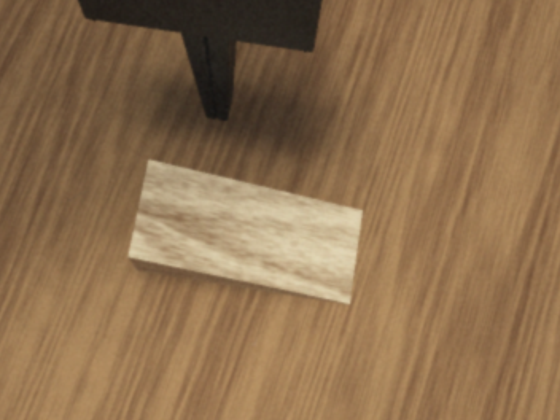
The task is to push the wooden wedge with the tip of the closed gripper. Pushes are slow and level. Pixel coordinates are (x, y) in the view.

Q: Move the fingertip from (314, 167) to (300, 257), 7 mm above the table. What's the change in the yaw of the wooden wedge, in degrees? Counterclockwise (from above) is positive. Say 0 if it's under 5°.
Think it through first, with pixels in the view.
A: In the view, it goes mostly down.
The center of mass is at (221, 231).
The push's line passes right of the center of mass.
Pushing down, right of the center of mass, turns it clockwise.
Answer: -34
